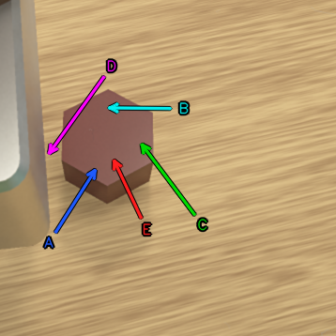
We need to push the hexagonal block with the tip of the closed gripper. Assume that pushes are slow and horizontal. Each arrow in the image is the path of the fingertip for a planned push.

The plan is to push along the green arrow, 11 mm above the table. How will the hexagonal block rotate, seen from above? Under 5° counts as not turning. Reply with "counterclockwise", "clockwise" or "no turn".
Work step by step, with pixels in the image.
The push goes from (194, 214) to (142, 144).
In the image, it goes mostly up.
The center of mass is at (107, 147).
The push's line passes right of the center of mass.
Pushing up, right of the center of mass, turns it counterclockwise.
Answer: counterclockwise
